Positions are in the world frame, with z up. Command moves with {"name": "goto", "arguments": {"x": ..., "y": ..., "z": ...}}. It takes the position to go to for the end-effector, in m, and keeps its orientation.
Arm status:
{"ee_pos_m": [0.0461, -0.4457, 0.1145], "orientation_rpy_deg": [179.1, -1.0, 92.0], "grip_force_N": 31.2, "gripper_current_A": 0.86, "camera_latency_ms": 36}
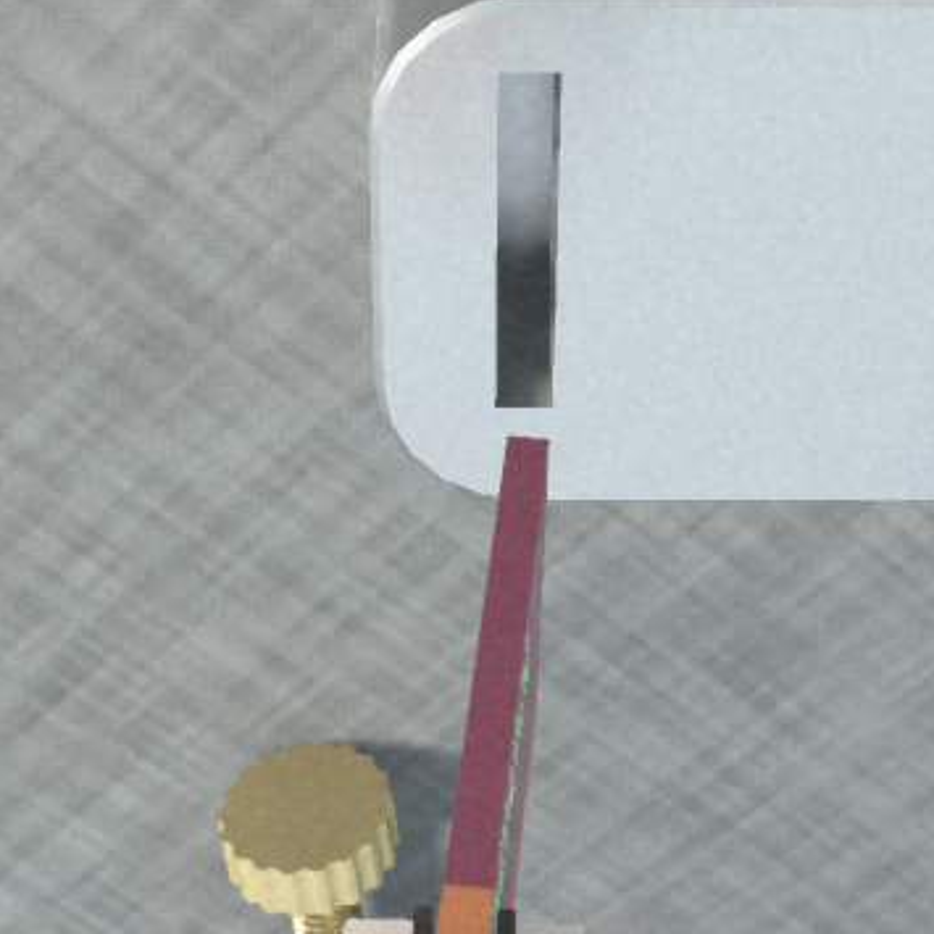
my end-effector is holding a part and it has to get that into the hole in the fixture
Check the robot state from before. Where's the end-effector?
[0.0461, -0.4457, 0.1145]

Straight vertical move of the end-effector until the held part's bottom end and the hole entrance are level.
{"name": "goto", "arguments": {"x": 0.0461, "y": -0.4457, "z": 0.0824}}
